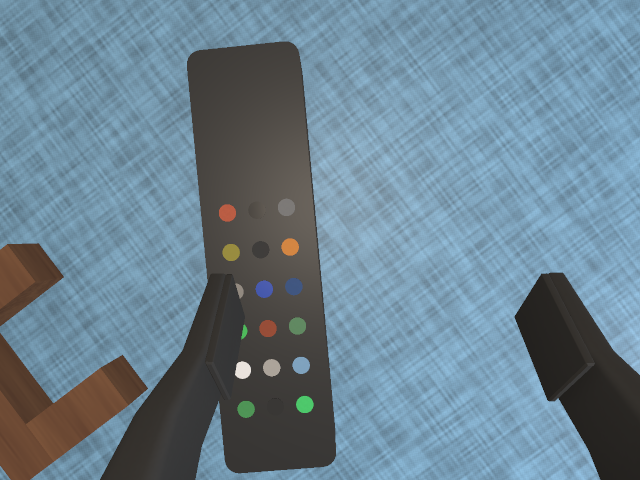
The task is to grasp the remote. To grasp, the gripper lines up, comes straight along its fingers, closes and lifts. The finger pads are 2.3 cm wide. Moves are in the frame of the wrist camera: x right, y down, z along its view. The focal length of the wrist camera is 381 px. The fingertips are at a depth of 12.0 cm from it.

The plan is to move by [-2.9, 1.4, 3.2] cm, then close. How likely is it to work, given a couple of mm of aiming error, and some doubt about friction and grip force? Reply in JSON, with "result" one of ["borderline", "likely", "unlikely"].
{"result": "likely"}

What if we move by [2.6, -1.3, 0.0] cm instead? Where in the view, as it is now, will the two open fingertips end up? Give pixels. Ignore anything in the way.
[320, 256] and [609, 255]
